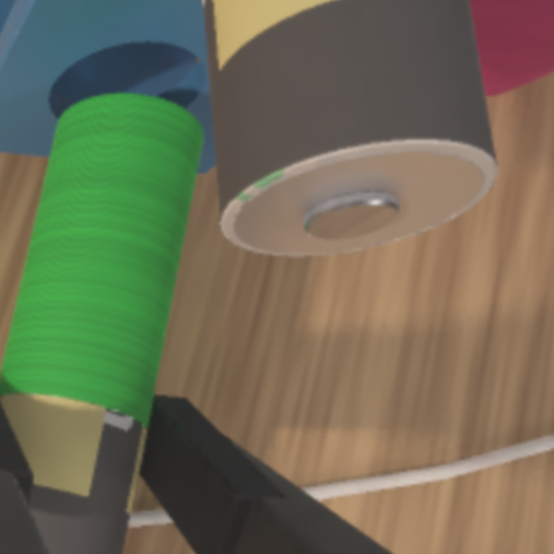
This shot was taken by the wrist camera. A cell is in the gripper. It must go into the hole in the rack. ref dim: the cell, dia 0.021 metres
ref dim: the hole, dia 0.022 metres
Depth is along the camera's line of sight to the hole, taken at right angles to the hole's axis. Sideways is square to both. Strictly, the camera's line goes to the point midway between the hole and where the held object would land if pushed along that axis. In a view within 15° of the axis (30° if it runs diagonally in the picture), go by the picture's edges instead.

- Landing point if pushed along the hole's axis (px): x=126, y=100
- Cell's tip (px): x=128, y=133
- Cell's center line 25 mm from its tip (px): x=95, y=289

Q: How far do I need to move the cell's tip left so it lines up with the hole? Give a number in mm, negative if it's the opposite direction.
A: 0
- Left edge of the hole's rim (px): x=49, y=104

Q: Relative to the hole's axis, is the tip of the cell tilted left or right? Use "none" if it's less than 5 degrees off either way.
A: Right
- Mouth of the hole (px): x=124, y=91

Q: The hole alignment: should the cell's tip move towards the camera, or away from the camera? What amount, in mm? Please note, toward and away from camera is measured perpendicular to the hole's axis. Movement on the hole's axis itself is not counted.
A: 2 mm towards
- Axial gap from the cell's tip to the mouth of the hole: 6 mm
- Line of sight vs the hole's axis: 56.1 degrees
